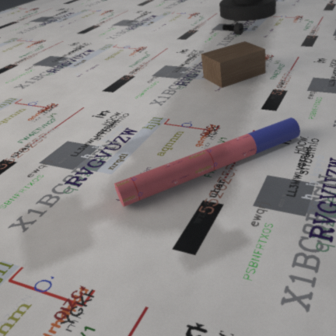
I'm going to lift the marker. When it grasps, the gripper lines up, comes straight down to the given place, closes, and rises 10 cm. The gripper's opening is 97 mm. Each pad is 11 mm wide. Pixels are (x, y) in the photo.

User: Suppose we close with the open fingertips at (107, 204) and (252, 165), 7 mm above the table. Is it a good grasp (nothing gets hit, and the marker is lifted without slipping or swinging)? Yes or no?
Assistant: No
